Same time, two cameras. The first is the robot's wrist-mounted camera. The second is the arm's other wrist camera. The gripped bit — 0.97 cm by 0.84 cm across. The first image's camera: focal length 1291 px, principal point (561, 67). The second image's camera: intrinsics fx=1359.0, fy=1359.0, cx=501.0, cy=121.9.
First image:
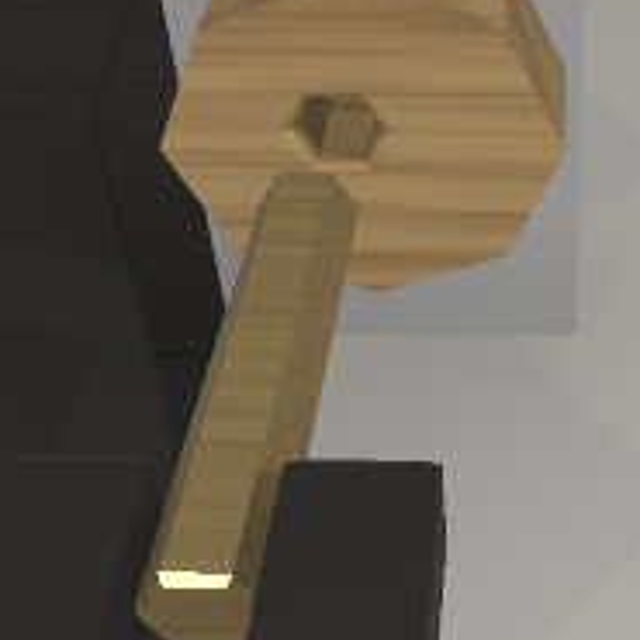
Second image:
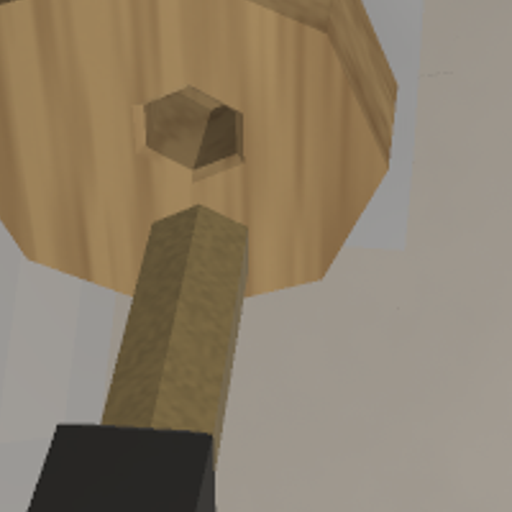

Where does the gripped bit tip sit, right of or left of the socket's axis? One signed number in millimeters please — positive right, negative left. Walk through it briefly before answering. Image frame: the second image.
Tip at (202, 241), socket at (189, 134)
Gap along the axis ≈ 15.7 mm
Pushed straight in, it lands at (230, 138)
Its miss has a component of 40.8 px right
Scale that way ≈ 10.21 px/mm
Offset = 40.8 / 10.21 = 4.0 mm
Final answer: 4.0

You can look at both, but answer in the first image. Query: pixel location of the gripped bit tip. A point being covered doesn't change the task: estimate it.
(310, 202)

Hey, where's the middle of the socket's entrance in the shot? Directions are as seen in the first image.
(337, 134)

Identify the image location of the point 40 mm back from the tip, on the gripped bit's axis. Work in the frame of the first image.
(216, 561)

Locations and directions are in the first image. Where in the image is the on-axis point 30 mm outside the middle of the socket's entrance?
(289, 343)

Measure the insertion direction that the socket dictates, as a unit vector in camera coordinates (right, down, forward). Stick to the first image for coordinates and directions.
[0.00, -0.59, 0.81]

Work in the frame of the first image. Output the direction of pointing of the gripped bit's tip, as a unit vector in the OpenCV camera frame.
[0.00, -0.55, 0.84]

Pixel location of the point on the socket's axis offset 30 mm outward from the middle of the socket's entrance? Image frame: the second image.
(120, 351)

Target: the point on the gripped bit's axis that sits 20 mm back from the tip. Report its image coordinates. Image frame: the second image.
(167, 408)

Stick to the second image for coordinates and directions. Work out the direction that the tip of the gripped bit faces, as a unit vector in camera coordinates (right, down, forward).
[-0.04, -0.59, 0.81]

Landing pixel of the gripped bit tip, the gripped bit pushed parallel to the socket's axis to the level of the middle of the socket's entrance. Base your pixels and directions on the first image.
(334, 104)
